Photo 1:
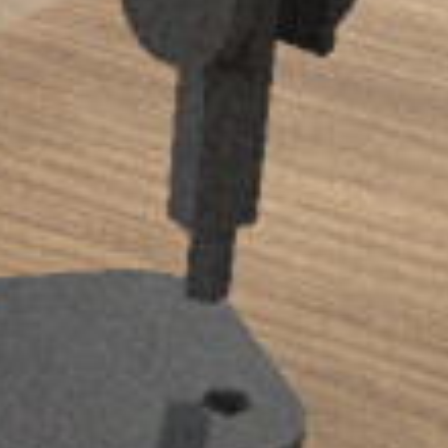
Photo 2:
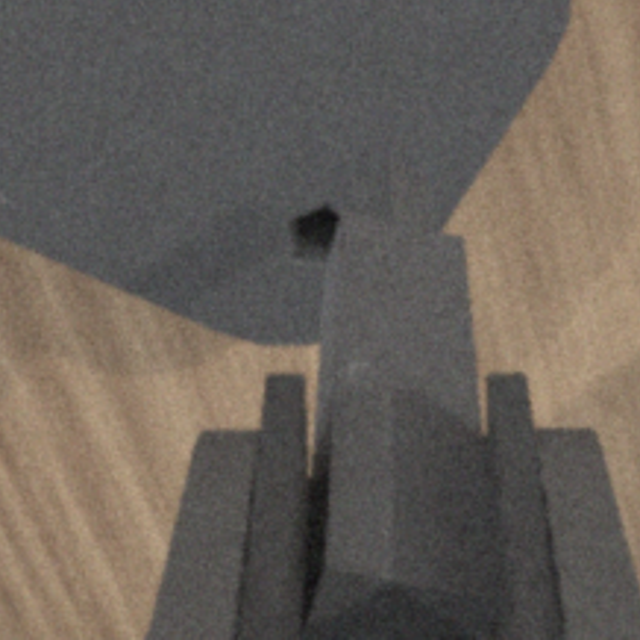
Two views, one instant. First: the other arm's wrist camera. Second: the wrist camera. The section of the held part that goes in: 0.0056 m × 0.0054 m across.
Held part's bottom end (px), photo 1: (205, 294)
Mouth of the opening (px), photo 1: (227, 401)
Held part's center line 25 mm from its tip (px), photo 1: (224, 84)
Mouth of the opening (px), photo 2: (321, 238)
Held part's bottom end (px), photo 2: (393, 186)
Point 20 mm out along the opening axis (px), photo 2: (308, 400)
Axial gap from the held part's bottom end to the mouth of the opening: 7.8 mm
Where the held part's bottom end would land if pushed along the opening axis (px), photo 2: (392, 135)
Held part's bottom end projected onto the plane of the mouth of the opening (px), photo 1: (199, 353)
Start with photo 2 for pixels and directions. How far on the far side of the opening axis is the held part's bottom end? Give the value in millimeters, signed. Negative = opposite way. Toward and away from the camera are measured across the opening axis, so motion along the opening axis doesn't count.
-10.4
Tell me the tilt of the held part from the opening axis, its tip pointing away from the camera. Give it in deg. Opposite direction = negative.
0
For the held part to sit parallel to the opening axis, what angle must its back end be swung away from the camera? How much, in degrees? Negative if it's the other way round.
0
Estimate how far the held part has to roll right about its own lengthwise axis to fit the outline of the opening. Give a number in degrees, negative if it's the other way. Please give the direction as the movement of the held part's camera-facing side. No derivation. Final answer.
14
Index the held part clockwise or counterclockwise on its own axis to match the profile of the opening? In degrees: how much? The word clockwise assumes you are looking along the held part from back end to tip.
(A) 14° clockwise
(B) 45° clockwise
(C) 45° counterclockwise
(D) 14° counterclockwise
A
